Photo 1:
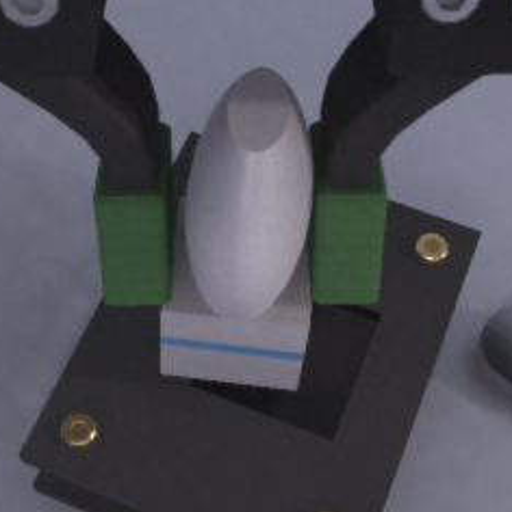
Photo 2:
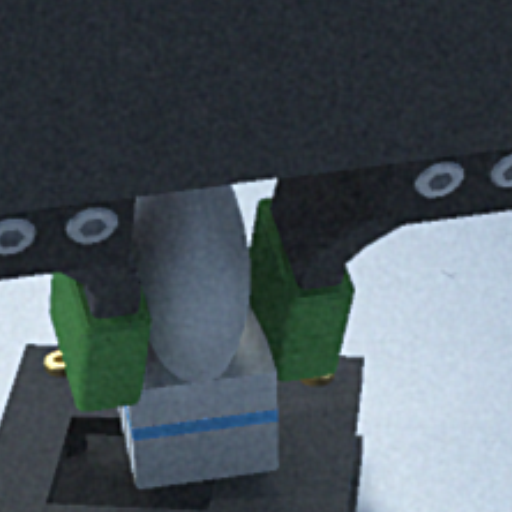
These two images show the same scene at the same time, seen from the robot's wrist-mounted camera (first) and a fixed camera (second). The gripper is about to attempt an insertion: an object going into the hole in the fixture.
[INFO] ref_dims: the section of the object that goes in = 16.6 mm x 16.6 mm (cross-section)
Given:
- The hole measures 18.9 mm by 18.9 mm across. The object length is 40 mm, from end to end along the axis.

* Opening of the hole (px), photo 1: (288, 349)
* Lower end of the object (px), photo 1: (235, 328)
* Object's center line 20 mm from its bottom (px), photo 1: (245, 232)
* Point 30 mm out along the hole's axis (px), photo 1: (305, 229)
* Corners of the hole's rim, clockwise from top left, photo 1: (247, 264), (382, 313), (332, 441), (190, 385)
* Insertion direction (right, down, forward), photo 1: [-0.01, 0.49, 0.87]
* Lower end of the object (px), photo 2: (196, 436)
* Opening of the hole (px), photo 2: (138, 461)
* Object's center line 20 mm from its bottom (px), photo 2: (189, 299)
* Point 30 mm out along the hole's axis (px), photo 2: (125, 236)
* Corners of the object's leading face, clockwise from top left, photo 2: (120, 403), (249, 386), (274, 470), (139, 489)
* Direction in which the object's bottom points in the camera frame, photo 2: [0.01, 0.74, 0.68]
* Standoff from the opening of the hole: 3 mm
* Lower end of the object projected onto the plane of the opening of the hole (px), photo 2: (196, 458)
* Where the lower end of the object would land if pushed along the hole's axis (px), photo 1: (235, 338)
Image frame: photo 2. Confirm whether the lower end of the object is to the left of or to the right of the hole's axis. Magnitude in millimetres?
Right, 7 mm
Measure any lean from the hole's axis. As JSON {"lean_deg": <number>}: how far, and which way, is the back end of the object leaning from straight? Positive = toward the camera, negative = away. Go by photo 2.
{"lean_deg": 7}
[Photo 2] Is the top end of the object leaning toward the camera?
Yes
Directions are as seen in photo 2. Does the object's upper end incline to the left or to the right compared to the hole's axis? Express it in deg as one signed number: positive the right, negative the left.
-1
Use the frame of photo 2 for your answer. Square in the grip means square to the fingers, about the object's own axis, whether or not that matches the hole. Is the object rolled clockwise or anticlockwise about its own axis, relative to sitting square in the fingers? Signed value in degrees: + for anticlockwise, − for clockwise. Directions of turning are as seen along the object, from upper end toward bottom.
-6
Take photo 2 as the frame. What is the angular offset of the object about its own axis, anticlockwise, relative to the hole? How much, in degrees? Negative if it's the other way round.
16
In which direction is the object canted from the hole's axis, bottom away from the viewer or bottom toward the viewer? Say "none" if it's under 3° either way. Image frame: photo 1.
Toward
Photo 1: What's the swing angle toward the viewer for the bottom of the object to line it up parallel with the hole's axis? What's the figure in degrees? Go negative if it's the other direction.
-7
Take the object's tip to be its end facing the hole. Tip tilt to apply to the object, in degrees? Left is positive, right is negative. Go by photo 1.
-2°
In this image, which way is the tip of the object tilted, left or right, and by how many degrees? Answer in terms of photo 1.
Left, 2 degrees
